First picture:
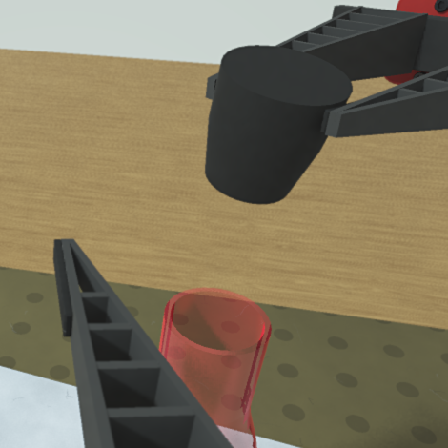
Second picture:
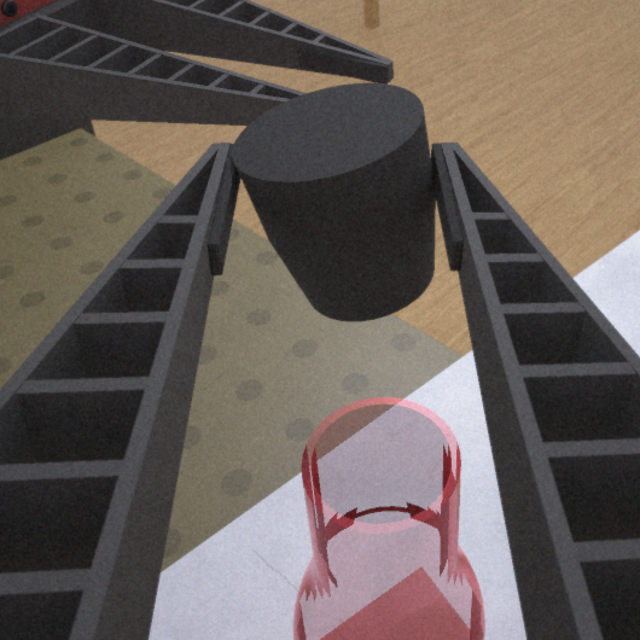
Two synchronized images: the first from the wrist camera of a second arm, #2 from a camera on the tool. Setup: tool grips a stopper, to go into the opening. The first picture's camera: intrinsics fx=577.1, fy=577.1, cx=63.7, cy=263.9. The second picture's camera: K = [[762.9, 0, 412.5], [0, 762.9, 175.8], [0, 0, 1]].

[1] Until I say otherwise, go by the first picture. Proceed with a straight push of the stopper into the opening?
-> No. Tilt the stopper's top 7° left and 8° farther from the camera, pivoting on its leading end. Then guide it straight in.
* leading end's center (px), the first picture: (246, 178)
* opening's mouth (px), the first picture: (217, 318)
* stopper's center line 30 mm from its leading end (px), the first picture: (282, 81)
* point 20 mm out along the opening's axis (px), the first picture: (227, 271)
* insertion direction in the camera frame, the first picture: [-0.01, 0.83, 0.56]
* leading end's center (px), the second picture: (370, 276)
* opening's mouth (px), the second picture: (381, 459)
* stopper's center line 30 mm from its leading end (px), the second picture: (330, 139)
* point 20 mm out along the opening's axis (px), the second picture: (378, 398)
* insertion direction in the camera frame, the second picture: [0.01, 0.84, 0.54]
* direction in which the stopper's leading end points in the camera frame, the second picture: [0.19, 0.83, 0.52]
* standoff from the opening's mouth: 53.3 mm
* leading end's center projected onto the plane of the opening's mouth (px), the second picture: (380, 458)
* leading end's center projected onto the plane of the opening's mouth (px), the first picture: (217, 319)
